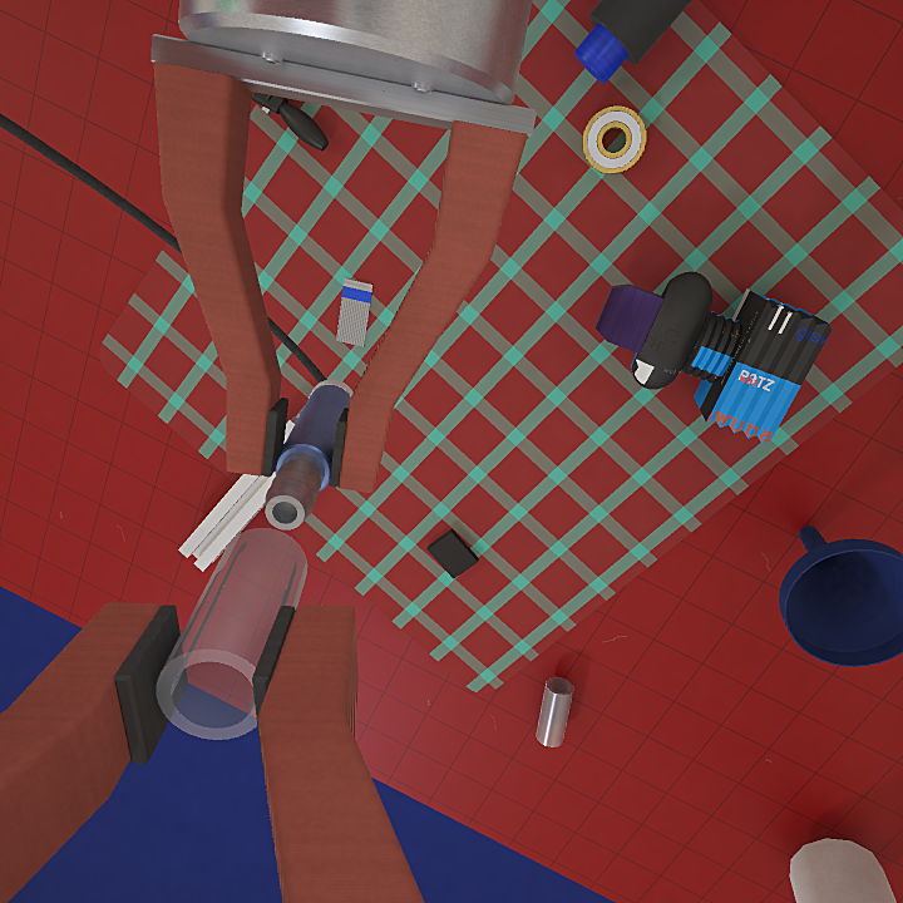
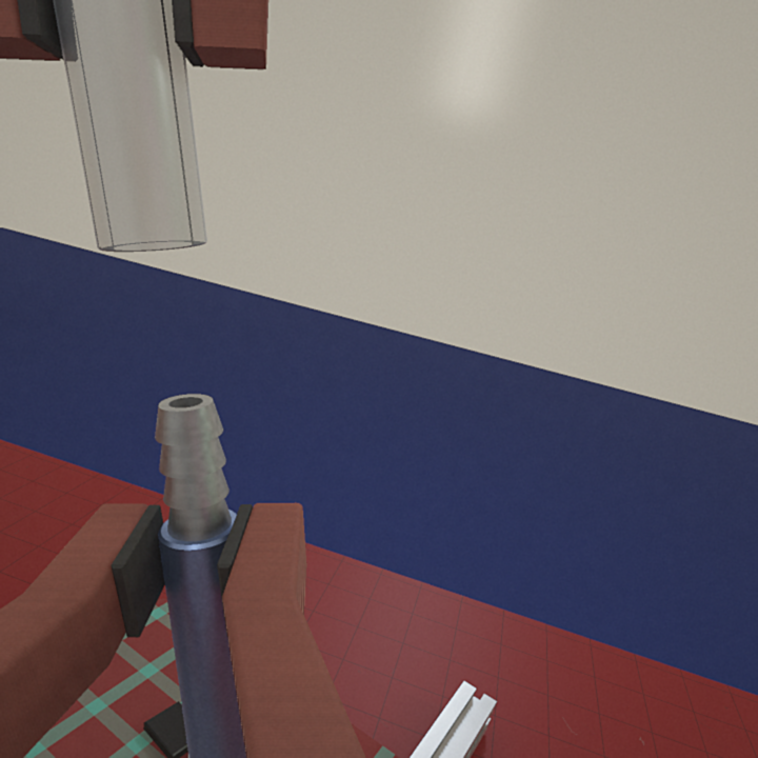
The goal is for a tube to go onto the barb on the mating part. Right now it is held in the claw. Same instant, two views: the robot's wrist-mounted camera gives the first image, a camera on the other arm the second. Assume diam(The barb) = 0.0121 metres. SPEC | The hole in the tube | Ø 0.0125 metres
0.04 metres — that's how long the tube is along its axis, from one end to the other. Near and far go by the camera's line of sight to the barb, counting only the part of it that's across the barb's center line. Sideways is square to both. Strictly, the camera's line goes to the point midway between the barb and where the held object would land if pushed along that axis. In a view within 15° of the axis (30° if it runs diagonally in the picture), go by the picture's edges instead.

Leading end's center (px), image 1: (265, 564)
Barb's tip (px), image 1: (284, 512)
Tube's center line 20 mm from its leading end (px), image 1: (243, 620)
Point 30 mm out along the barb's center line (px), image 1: (255, 580)
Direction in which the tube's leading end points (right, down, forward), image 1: [-0.04, -0.36, 0.93]
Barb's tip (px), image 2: (185, 402)
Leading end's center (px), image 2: (154, 245)
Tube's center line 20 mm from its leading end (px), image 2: (134, 111)
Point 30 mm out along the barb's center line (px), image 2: (166, 231)
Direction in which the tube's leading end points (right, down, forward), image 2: [0.03, 0.94, 0.33]
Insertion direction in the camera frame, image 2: [0.01, 0.95, 0.31]
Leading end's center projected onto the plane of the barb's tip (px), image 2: (173, 407)
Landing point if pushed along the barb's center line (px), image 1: (291, 503)

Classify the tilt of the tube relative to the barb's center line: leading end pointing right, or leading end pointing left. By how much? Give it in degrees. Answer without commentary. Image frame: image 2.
1.4° right

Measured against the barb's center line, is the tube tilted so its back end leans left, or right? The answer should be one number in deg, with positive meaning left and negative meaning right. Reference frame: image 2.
1.4

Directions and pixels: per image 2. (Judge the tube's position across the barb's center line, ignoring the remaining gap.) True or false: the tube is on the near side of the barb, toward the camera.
True

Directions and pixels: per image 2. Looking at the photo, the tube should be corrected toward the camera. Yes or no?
No

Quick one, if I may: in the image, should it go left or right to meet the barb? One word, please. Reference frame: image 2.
right
